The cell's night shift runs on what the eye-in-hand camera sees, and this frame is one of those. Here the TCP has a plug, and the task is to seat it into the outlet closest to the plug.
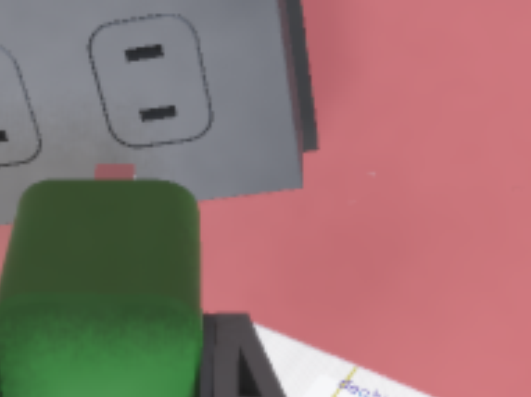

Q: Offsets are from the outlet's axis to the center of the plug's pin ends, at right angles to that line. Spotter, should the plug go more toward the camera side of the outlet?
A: Yes
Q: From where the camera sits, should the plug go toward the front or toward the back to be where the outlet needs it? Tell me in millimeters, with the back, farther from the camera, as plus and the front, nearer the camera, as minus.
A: -2.5 mm
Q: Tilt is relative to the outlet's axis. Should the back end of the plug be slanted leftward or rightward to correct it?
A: It should be slanted leftward.
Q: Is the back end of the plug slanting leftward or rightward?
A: It slants rightward.
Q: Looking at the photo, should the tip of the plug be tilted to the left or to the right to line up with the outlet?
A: To the right.
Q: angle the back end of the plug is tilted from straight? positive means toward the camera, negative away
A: +3°
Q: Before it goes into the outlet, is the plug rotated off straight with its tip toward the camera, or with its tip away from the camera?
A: It's rotated with its tip away from the camera.
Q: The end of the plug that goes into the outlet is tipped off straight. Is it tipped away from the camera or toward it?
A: away
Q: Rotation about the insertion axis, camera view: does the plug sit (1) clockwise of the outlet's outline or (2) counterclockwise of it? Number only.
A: 1
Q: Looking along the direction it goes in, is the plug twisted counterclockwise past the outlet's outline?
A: No.
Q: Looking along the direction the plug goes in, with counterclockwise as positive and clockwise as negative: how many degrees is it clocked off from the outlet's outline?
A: -12°
